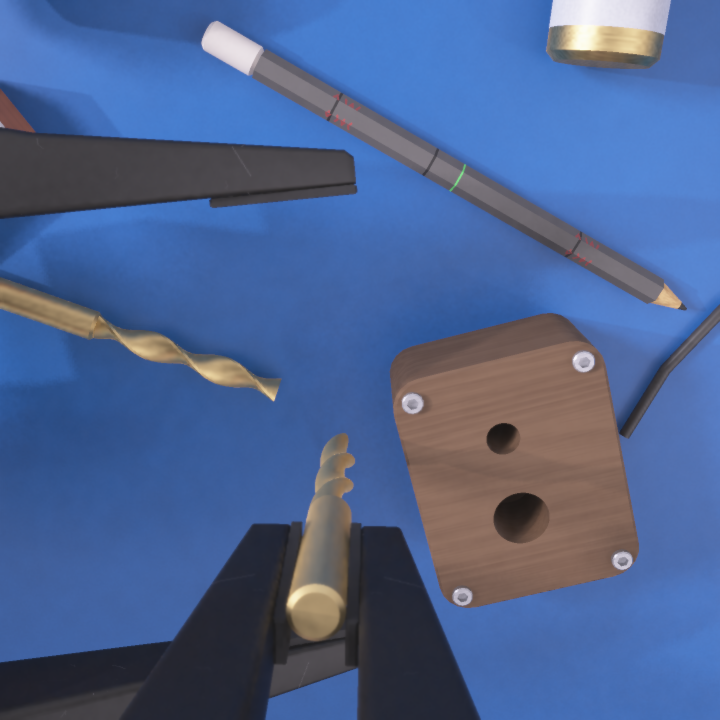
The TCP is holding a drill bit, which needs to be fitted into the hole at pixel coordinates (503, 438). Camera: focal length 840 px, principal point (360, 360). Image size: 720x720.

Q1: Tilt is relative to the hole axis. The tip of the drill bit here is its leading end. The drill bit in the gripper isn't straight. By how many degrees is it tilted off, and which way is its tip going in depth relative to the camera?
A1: 9°, tip away from the camera
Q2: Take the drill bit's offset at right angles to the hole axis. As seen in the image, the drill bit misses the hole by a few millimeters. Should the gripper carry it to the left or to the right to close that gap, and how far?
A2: To the right, 41.4 mm
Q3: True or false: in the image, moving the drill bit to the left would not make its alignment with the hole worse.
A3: False
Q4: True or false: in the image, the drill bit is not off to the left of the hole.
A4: False
